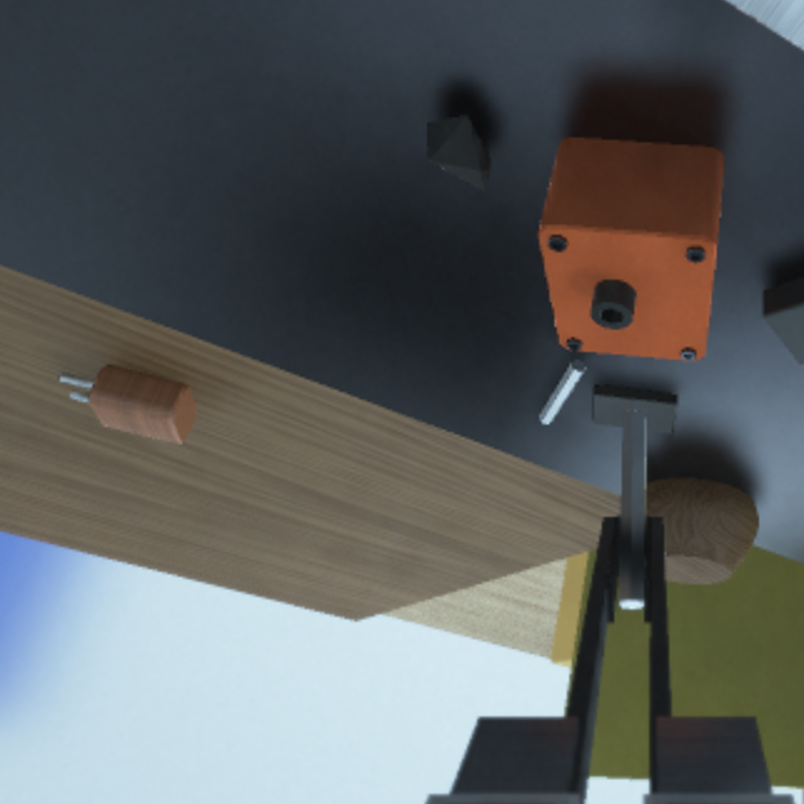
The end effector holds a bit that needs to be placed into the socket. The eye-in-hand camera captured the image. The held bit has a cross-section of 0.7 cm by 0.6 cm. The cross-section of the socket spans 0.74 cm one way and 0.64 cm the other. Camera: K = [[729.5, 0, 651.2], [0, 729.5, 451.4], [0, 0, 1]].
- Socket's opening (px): x=611, y=316
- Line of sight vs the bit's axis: 57°
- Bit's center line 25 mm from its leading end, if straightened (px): x=623, y=498
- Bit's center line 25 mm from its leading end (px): x=633, y=497
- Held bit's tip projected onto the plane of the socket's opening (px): x=646, y=325
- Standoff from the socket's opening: 0.0305 m
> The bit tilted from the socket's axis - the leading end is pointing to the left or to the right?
Left
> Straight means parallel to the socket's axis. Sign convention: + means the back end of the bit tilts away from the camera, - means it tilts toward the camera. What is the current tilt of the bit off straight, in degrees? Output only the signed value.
-4
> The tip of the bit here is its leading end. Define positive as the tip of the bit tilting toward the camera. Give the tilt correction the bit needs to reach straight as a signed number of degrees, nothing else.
4
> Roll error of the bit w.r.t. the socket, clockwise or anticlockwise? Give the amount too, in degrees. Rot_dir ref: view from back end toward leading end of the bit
Hard to tell from this view: probably between 23° clockwise and 17° anticlockwise. I'd look again from closer, or from another side.
